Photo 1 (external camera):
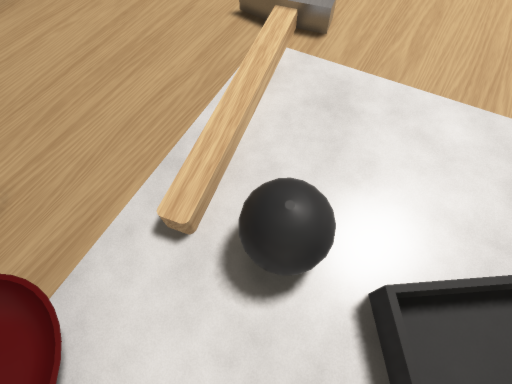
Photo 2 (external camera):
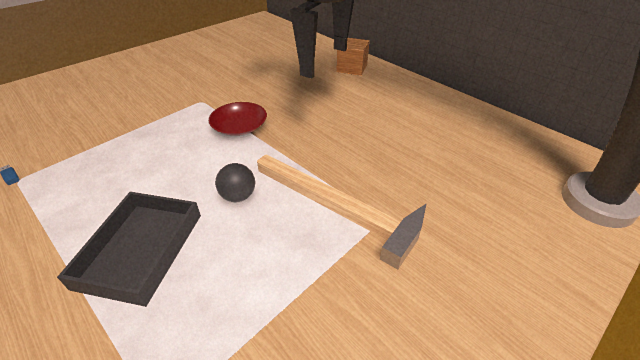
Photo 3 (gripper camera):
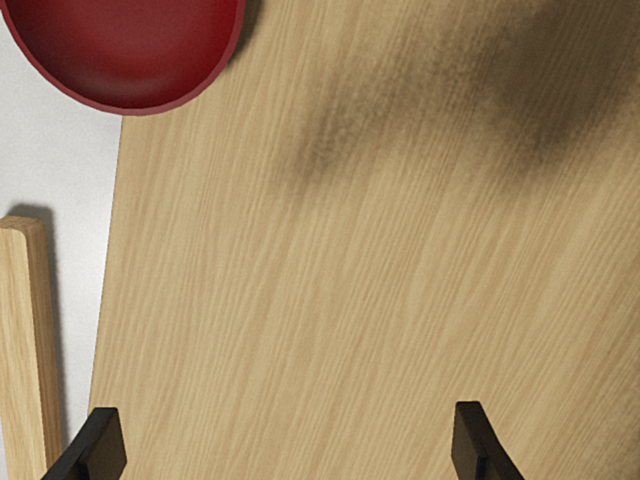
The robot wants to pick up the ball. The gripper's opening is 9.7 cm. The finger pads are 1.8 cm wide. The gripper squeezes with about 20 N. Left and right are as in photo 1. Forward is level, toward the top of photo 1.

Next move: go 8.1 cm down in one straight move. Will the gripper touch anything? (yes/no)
no
